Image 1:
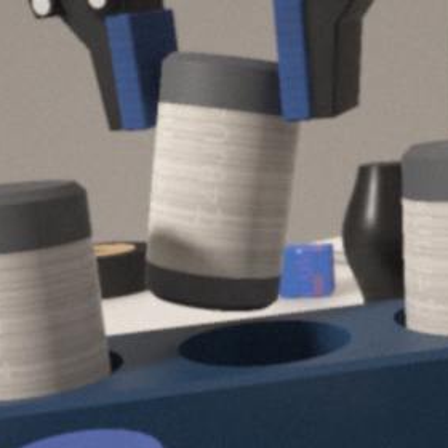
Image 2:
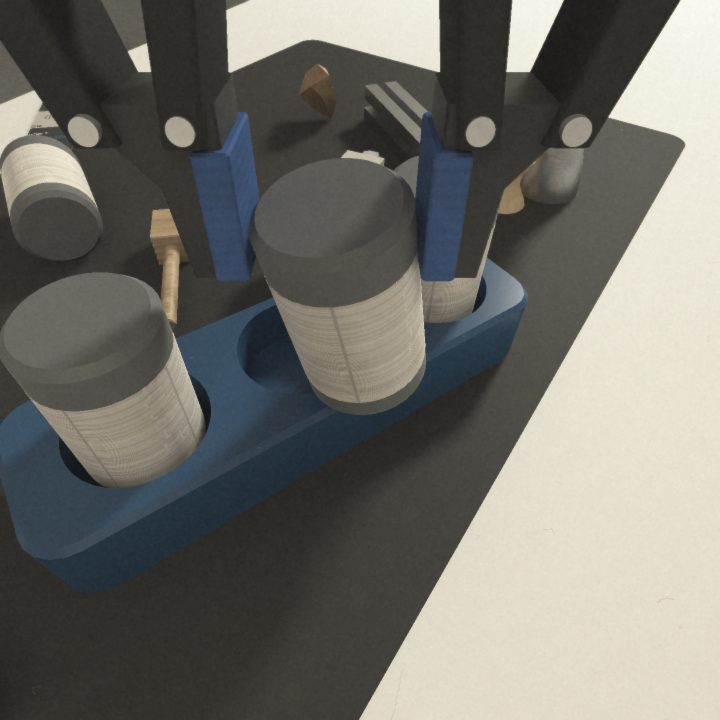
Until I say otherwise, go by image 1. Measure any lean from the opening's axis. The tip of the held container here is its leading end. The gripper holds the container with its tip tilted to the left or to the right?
The tip is tilted to the left.

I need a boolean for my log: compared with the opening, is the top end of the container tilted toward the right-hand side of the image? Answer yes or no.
yes

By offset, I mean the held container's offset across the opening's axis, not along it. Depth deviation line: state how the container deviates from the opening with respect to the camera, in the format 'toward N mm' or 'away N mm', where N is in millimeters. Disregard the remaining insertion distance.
away 22 mm

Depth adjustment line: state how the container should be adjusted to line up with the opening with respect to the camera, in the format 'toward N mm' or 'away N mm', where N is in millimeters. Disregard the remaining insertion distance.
toward 22 mm

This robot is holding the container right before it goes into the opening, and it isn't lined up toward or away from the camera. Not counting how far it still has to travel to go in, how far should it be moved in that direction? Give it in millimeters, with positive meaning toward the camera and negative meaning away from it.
+22 mm

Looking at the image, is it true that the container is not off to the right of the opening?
Yes

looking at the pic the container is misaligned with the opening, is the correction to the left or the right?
to the right
